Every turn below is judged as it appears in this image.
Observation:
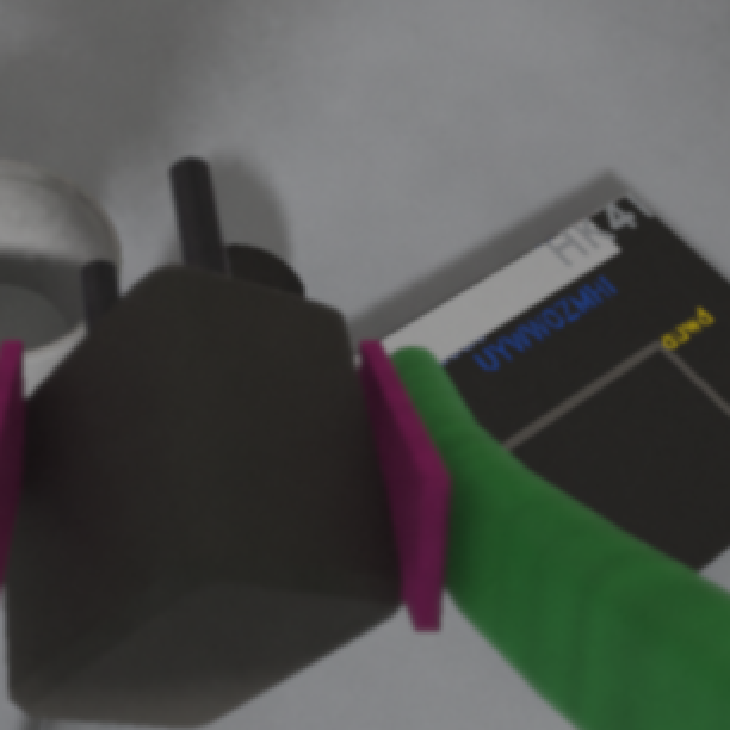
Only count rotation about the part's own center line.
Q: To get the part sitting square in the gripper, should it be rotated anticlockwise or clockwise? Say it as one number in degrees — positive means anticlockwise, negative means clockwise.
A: 31
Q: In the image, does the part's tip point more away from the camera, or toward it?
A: away
